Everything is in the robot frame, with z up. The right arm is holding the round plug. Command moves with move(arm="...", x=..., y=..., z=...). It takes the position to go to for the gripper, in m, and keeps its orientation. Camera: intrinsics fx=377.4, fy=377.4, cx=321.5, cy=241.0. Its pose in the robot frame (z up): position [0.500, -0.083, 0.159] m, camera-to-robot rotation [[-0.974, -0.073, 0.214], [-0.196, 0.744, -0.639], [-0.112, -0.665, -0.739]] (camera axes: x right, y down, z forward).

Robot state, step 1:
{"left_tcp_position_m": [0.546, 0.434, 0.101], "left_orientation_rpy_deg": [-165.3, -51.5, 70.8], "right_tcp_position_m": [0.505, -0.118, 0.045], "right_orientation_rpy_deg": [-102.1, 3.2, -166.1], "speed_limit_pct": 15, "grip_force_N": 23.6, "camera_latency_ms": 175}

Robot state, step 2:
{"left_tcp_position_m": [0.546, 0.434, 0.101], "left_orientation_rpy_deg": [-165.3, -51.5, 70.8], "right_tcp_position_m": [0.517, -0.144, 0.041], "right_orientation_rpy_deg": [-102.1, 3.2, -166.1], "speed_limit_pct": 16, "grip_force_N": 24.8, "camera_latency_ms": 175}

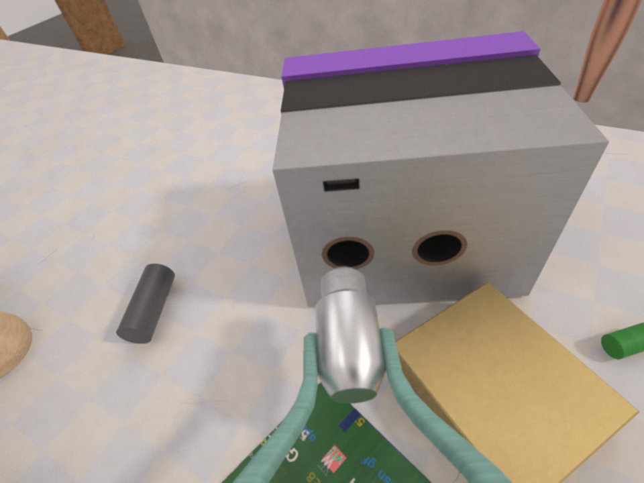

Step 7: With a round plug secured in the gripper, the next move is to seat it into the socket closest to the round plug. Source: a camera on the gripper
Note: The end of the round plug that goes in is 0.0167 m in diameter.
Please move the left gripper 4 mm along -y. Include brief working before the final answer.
Now at [0.546, 0.434, 0.101]
Move by [0.000, -0.004, 0.000]
x: 0.546 + 0.000 = 0.546
y: 0.434 - 0.004 = 0.430
z: 0.101 + 0.000 = 0.101
Final answer: move(arm="left", x=0.546, y=0.430, z=0.101)
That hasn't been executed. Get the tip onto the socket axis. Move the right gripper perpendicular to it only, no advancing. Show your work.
Now at [0.517, -0.144, 0.041]
Move by [-0.002, 0.000, -0.002]
x: 0.517 - 0.002 = 0.515
y: -0.144 + 0.000 = -0.144
z: 0.041 - 0.002 = 0.039
Final answer: move(arm="right", x=0.515, y=-0.144, z=0.039)
